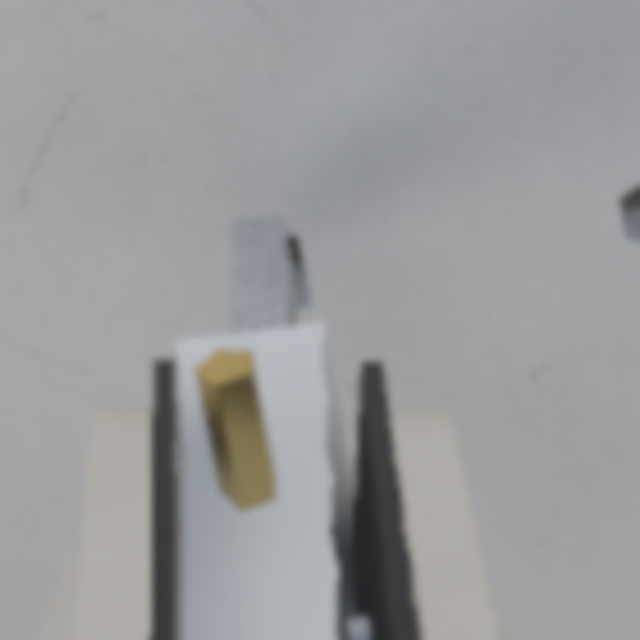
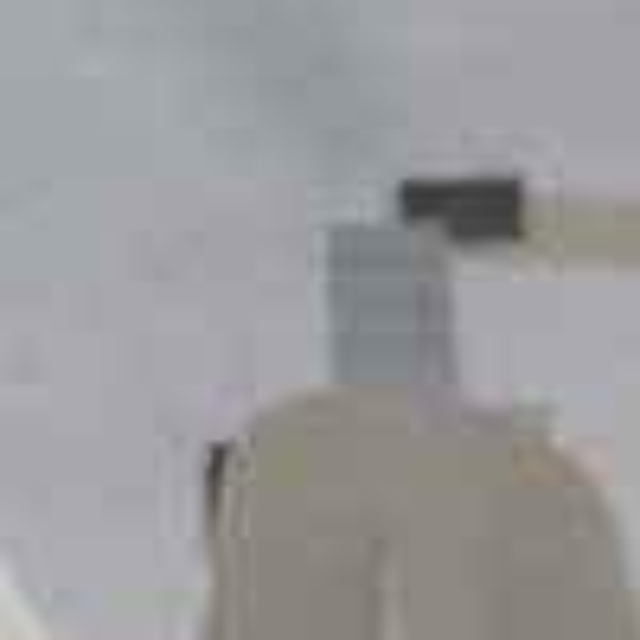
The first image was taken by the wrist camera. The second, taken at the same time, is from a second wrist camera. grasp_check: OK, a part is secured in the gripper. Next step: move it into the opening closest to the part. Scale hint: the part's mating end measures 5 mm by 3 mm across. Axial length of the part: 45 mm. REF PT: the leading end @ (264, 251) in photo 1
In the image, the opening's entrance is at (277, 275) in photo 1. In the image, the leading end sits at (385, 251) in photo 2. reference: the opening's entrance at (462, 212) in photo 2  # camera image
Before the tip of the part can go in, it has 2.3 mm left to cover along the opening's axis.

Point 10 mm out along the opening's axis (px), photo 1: (284, 374)
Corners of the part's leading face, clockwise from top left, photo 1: (231, 219), (283, 212), (295, 283), (245, 289)
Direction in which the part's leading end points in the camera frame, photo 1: [0.05, -0.46, 0.89]
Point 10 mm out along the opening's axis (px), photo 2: (476, 346)
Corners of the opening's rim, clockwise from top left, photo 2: (397, 181), (524, 174), (526, 242), (400, 248)
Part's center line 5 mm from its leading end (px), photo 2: (390, 321)
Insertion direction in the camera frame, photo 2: [0.03, -0.45, 0.89]
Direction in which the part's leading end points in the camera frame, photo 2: [0.03, -0.47, 0.88]
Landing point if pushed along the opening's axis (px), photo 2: (383, 221)
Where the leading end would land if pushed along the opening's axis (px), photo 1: (262, 230)

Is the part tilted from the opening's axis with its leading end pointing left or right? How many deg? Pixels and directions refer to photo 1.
Right, 1 deg

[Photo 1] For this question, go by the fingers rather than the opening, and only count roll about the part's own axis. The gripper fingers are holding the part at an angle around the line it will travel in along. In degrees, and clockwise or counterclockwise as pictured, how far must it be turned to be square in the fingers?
11 degrees, clockwise

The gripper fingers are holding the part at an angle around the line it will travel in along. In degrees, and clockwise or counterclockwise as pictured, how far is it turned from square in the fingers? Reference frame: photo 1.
11 degrees, counterclockwise

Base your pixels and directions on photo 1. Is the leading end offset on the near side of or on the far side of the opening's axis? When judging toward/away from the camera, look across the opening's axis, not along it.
Near side

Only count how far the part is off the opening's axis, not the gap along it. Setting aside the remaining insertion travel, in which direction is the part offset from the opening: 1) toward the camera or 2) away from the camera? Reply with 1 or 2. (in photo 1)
1

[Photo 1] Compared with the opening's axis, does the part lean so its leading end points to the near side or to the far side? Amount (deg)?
0 deg

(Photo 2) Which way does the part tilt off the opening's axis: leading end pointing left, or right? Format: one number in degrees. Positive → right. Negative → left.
0

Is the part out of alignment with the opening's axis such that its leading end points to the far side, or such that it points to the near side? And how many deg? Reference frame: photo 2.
Near side, 1 deg
